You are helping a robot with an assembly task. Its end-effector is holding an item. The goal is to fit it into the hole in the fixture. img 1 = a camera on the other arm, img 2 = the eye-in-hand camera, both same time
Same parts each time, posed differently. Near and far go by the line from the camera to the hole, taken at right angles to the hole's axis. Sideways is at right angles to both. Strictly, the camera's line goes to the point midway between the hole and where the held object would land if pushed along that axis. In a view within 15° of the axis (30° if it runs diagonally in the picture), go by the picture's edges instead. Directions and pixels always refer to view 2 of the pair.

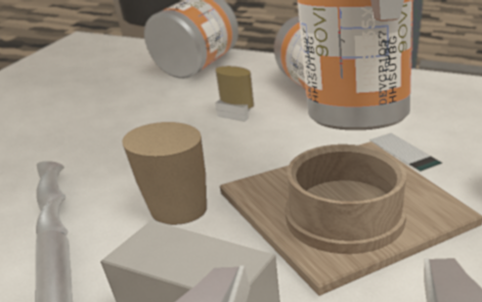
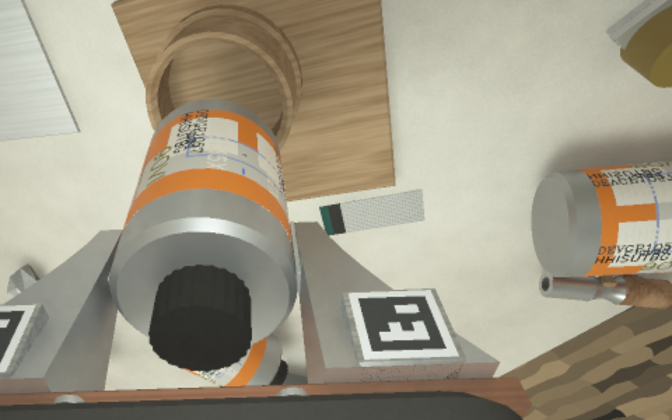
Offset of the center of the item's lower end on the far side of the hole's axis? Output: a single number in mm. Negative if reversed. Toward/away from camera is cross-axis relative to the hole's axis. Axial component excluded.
4.7
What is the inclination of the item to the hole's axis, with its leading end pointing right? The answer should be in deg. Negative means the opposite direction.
-7
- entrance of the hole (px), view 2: [218, 111]

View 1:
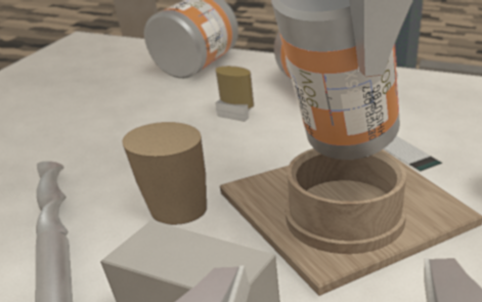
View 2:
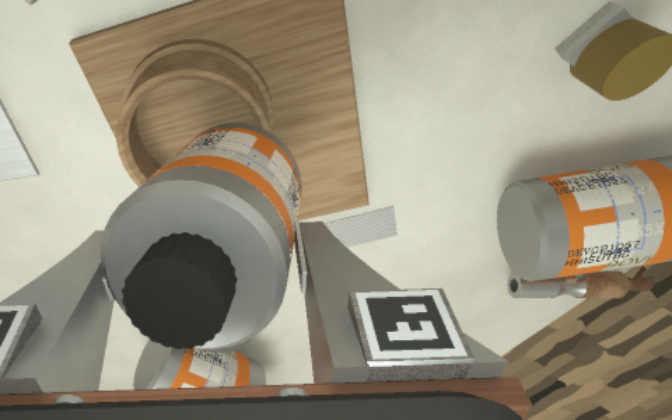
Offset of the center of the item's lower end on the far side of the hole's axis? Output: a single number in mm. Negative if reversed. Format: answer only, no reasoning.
6.6
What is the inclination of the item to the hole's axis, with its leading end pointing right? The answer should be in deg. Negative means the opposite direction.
11
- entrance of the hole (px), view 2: [194, 148]

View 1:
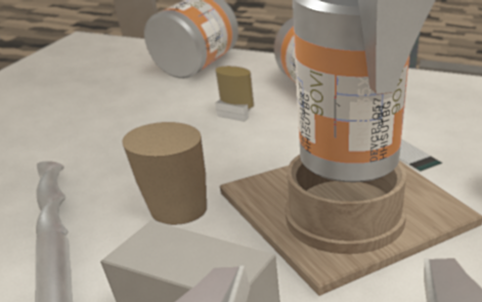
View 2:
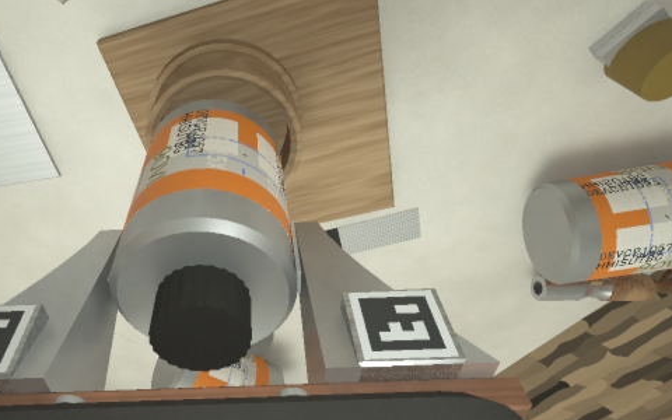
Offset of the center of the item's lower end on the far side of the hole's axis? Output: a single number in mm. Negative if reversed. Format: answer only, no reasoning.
0.5
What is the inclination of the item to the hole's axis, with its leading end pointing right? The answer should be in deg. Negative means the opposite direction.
0
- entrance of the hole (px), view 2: [224, 149]
